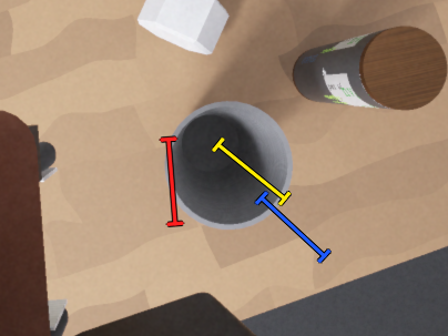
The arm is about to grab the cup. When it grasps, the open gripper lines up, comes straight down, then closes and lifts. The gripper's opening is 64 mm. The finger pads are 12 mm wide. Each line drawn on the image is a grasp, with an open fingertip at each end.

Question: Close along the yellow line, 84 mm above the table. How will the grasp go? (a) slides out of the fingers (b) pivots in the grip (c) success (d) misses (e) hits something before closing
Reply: c
